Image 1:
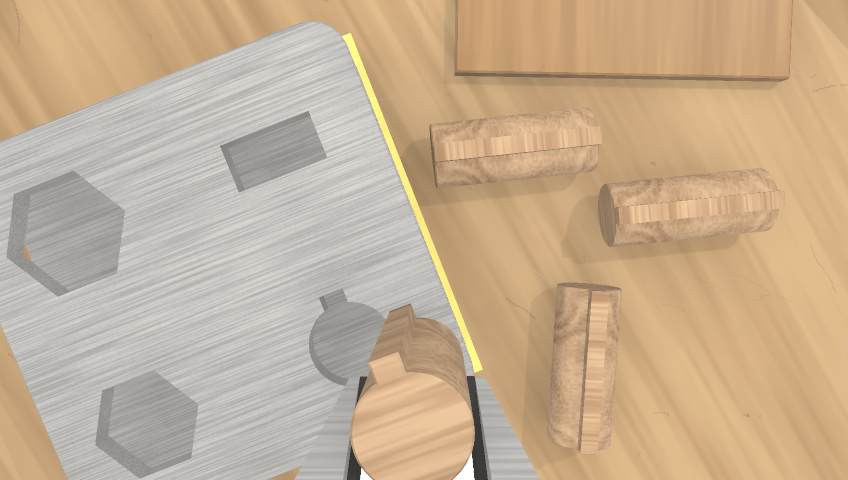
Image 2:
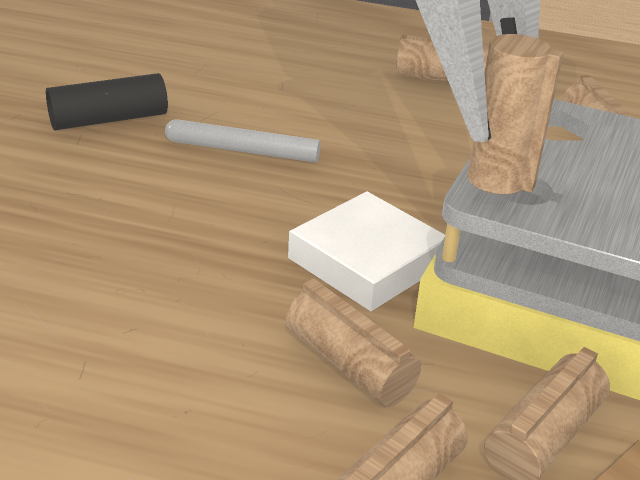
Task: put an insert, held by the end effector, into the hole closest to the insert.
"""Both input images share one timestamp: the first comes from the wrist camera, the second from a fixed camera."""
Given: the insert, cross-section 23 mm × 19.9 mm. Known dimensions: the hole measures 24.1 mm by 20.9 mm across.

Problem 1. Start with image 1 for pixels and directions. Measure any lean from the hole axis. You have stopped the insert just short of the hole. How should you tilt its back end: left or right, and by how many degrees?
Right, 1.7°
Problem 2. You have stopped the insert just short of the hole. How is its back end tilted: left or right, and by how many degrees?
Left, 1.7°
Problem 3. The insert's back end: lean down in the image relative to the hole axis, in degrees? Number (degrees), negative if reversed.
1.1
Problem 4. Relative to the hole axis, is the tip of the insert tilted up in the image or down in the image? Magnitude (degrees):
1.1° up
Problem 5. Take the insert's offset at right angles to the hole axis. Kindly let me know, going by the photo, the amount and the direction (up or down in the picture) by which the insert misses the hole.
Down, 1.6 mm
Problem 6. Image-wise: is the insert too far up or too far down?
Too far down
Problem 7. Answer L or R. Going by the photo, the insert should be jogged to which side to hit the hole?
L
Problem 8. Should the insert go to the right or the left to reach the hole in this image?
The left
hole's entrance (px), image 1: [351, 344]
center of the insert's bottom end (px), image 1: [420, 359]
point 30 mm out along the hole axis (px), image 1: [336, 374]
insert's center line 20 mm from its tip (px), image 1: [417, 383]
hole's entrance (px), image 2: [523, 188]
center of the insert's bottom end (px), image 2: [496, 180]
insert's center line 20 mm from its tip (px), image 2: [505, 127]
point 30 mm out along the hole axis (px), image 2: [539, 114]
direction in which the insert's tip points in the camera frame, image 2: [-0.07, 0.84, 0.54]
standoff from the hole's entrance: 9.5 mm
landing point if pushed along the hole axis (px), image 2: [491, 203]
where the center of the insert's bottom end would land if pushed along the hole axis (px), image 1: [420, 350]
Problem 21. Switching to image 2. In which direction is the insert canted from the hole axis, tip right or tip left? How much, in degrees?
0.0°
